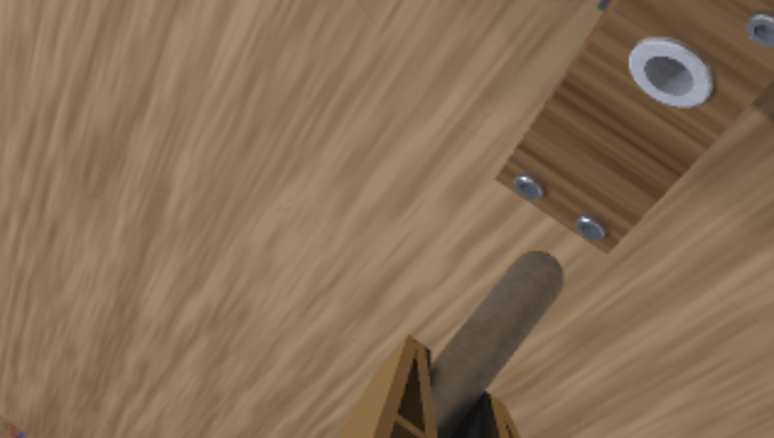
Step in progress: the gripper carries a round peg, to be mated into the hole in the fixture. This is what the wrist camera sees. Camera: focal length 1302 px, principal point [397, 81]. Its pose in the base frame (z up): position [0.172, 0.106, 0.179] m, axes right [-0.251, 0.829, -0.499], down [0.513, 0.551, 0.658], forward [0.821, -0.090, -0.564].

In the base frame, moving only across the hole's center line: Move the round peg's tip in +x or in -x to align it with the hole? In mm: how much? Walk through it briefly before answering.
Move right ≈ 1.2 mm, along [-0.10, 0.99, 0.00]
Move away from the camera ≈ -2.8 mm, along [0.99, 0.10, 0.00]
x: 1.2 × -0.1 + -2.8 × 0.99 = -2.9 mm
=> 2.9 mm -x
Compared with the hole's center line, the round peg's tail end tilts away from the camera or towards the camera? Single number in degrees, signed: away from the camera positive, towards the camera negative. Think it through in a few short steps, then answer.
If it were straight, the round peg would be seen about 58° from end-on
It's seen about 63° from end-on
Its tail end leans 63 - 58 = 5° away from the camera, so its tip points towards the camera
=> 5
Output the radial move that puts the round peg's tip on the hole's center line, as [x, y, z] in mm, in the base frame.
[-2.9, 0.9, 0.0]
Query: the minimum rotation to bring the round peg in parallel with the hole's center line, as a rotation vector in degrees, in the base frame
[-7, -5, 0]
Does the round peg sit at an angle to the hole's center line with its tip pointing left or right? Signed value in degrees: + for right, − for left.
7
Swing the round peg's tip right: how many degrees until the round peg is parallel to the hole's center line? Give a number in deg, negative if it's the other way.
-7
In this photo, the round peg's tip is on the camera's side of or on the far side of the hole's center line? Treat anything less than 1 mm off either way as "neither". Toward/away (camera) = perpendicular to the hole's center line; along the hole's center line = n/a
Far side
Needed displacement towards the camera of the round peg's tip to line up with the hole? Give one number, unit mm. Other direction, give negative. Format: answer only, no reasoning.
2.8
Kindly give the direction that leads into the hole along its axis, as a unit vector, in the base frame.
[0.00, 0.00, -1.00]
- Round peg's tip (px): [551, 259]
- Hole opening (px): [668, 76]
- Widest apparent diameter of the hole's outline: 53 px
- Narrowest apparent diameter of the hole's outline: 34 px
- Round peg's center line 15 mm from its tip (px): [485, 342]
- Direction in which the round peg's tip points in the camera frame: [0.61, -0.63, 0.48]
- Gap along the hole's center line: 35.0 mm
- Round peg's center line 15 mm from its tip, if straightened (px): [499, 348]
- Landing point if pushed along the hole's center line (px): [655, 82]
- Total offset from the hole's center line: 3.1 mm
